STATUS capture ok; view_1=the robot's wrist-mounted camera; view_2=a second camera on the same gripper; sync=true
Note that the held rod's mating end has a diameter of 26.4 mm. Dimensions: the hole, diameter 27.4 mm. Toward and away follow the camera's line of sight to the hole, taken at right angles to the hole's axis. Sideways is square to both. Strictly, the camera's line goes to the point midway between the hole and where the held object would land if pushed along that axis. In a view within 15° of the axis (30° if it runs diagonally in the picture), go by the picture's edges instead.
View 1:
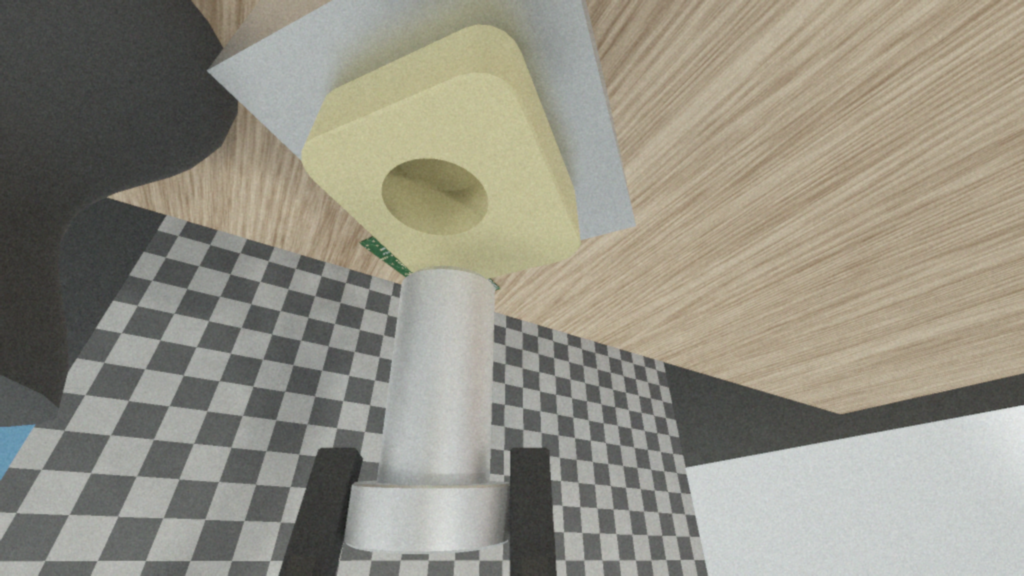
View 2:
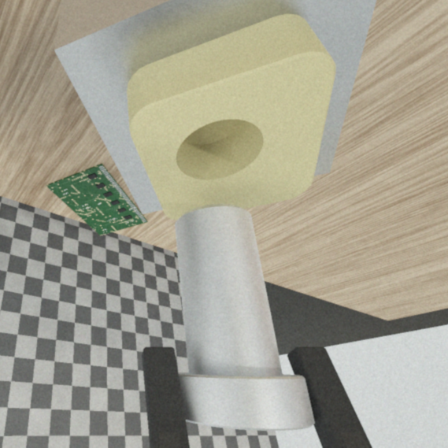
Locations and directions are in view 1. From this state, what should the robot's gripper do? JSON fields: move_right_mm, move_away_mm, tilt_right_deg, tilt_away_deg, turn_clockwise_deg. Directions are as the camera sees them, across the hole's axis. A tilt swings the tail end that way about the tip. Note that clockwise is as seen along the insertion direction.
{"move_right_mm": -6.4, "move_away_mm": -20.6, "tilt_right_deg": -2, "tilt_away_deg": -9, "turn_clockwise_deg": 0}
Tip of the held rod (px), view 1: (449, 282)
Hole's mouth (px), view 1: (435, 200)
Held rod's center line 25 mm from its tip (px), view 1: (442, 369)
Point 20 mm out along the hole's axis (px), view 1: (426, 262)
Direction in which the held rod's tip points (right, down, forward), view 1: [0.01, -0.92, 0.40]
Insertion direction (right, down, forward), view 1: [0.00, -0.84, 0.55]
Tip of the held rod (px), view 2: (211, 217)
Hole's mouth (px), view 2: (218, 152)
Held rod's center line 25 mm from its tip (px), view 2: (220, 285)
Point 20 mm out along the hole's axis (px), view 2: (231, 201)
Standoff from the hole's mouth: 11.3 mm
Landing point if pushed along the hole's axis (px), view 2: (205, 193)
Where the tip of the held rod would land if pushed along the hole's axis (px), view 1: (452, 252)
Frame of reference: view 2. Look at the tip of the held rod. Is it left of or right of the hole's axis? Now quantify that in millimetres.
7.3 mm left
